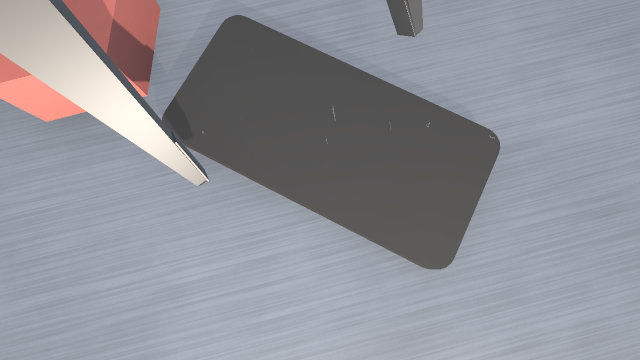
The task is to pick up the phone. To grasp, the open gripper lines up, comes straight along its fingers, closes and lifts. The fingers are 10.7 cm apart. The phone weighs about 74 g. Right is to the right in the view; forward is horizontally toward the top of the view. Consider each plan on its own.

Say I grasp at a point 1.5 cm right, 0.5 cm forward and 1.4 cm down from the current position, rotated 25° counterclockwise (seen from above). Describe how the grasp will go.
It's held firmly, and lifts cleanly.

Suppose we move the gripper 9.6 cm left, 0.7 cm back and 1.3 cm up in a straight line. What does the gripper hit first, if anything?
Nothing

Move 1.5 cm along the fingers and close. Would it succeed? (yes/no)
no

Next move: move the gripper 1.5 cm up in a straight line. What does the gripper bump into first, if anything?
Nothing

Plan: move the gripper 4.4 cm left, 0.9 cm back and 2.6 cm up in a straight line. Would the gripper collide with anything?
No.

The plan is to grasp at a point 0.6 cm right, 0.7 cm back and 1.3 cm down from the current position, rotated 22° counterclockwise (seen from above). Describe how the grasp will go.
It's held firmly, and lifts cleanly.
